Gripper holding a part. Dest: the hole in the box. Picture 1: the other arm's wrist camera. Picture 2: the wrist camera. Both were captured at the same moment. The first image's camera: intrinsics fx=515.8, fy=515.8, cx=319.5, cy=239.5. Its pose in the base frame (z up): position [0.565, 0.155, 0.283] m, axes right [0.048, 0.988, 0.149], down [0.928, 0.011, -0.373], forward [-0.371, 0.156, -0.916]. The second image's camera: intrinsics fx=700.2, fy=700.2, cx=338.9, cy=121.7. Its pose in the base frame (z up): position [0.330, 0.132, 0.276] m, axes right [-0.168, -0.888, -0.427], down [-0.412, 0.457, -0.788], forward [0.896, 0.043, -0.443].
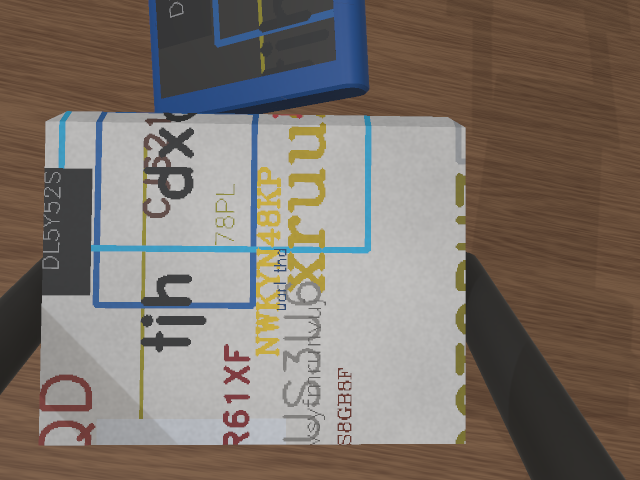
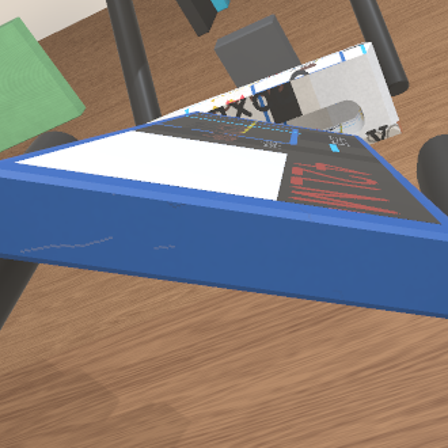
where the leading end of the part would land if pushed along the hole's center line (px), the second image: [276, 135]
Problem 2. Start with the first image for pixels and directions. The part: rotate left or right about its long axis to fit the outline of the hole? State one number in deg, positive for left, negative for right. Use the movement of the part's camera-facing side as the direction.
-29
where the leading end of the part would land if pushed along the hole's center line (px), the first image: [253, 131]
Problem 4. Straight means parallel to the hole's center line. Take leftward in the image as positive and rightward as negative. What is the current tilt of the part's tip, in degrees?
-4°
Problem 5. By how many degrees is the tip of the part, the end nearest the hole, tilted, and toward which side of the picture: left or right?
4° to the right
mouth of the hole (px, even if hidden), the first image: [259, 133]
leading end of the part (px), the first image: [253, 110]
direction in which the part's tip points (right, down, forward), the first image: [0.05, 1.00, 0.01]
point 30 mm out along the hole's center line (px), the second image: [265, 162]
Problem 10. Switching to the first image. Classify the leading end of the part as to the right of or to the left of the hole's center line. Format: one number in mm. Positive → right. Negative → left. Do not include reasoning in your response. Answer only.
-1.2
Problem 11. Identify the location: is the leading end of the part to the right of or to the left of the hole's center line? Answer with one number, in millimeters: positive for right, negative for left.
-1.2
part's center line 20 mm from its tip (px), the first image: [248, 11]
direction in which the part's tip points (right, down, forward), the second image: [-0.05, -0.05, 1.00]
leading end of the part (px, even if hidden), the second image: [275, 137]
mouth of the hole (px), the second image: [276, 144]
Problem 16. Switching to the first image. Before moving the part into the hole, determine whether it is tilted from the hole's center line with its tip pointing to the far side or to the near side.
far side
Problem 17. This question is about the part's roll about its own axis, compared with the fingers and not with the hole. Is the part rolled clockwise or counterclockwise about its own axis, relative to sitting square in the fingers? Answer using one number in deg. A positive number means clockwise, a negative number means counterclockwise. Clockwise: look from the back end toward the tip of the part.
8
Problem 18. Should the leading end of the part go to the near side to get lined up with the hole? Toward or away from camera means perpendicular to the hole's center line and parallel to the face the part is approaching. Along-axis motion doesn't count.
no
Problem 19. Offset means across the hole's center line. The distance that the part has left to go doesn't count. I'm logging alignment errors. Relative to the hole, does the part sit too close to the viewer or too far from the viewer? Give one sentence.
It sits too close to the viewer.
